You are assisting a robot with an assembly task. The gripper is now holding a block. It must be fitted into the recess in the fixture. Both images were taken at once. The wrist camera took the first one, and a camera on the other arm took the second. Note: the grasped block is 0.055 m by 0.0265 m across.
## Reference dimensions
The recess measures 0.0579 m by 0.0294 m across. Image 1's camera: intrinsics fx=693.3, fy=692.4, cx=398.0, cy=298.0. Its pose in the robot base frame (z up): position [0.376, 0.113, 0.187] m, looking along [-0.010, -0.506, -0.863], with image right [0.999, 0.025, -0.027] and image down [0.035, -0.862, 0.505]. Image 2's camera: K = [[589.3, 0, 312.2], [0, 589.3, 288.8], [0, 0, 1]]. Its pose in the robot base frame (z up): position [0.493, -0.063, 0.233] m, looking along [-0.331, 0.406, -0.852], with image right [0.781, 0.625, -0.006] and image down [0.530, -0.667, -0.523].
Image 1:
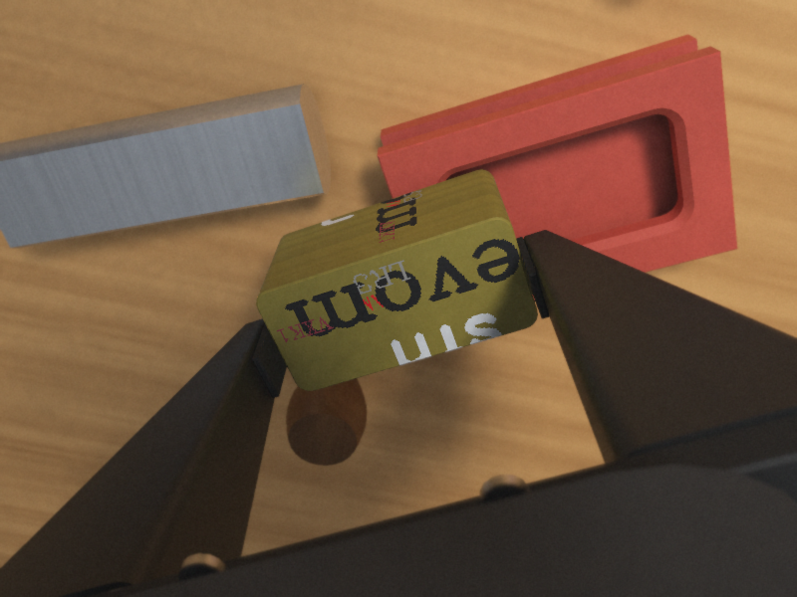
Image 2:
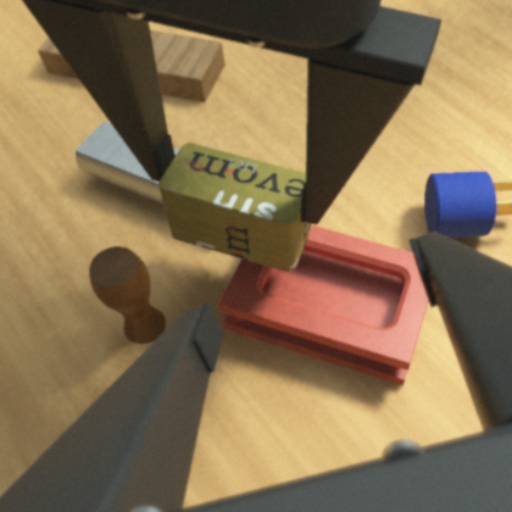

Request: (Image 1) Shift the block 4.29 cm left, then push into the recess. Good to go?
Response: No. That move goes the wrong way. Tilt the block's tail end 2° away from the camera, pivoting on its leading end. Move the block 4.29 cm right. Then slide it straight in.
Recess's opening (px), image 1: [564, 200]
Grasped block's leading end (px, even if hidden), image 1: [398, 249]
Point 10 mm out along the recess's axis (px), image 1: [572, 216]
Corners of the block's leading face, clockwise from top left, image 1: [277, 238], [489, 167], [517, 261], [317, 323]
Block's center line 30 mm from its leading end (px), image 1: [397, 307]
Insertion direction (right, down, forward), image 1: [0.03, -0.51, 0.86]
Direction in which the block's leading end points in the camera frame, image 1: [0.00, -0.47, 0.88]
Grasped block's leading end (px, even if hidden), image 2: [241, 232]
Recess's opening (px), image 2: [333, 280]
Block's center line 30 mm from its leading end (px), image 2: [237, 183]
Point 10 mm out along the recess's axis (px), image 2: [334, 267]
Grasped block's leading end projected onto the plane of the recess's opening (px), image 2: [244, 246]
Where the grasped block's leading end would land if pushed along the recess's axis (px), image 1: [399, 232]
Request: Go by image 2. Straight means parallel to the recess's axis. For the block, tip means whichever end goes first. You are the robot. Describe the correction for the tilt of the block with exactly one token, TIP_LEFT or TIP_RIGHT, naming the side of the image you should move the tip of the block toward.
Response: TIP_RIGHT
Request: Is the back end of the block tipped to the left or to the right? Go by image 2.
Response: right
